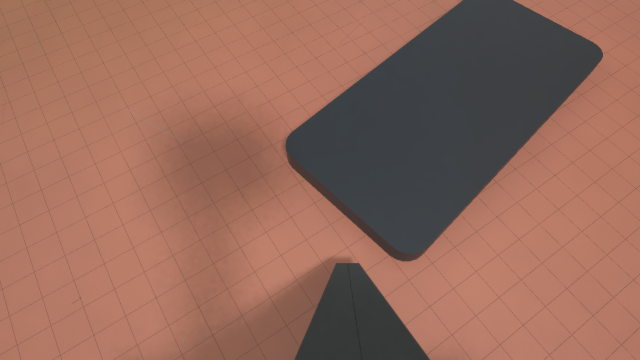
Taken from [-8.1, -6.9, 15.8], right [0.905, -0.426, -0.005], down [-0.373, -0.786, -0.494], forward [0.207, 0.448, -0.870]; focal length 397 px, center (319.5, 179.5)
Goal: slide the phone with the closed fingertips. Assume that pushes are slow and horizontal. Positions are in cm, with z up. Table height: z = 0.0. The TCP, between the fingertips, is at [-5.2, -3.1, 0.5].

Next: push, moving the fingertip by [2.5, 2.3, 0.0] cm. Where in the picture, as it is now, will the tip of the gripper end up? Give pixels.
[374, 198]

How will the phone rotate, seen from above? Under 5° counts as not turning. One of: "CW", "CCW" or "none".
none

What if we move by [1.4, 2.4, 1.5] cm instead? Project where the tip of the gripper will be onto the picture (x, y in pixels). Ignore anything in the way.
[352, 189]

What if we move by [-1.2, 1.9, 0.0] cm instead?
[299, 241]

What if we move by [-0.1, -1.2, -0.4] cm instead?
[359, 301]
